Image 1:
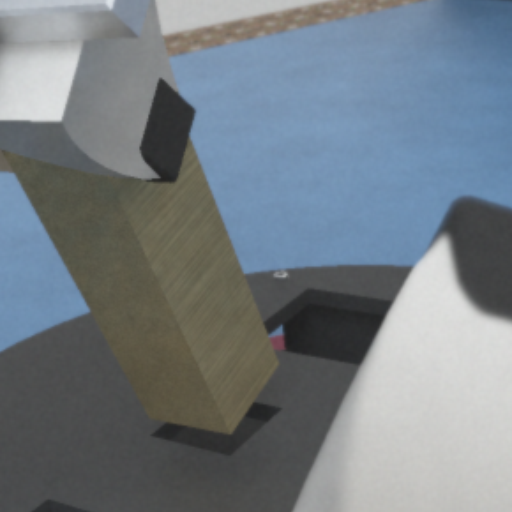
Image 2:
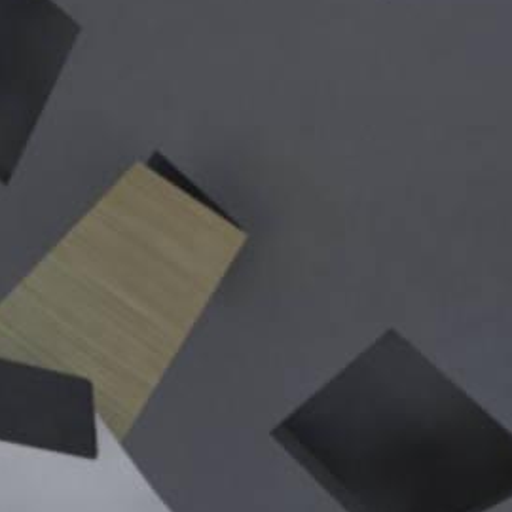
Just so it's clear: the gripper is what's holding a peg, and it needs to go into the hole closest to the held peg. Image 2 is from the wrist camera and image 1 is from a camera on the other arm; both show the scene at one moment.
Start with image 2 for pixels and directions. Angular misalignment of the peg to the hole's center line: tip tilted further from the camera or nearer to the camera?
Further
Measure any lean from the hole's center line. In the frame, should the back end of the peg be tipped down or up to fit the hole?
up
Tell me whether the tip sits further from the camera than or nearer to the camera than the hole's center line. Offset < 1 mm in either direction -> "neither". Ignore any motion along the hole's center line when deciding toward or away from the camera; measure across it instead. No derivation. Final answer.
Nearer
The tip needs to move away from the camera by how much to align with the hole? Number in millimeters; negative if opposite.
5
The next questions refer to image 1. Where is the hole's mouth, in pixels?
(217, 421)
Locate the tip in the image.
(215, 393)
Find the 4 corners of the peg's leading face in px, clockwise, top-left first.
(201, 356), (276, 368), (230, 433), (154, 419)
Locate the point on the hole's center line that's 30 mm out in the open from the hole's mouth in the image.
(197, 302)
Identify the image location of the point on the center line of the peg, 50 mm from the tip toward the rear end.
(125, 201)
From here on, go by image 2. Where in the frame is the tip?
(160, 243)
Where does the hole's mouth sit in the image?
(165, 233)
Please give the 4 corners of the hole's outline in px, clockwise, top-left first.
(155, 148), (243, 228), (175, 312), (99, 238)
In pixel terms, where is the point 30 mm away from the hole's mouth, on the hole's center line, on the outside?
(70, 274)
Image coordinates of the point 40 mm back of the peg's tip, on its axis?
(65, 367)
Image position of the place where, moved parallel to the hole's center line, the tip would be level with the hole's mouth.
(189, 230)
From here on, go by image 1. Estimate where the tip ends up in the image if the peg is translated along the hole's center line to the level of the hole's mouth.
(222, 432)
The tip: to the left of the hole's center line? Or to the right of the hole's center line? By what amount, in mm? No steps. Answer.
Right, 1 mm
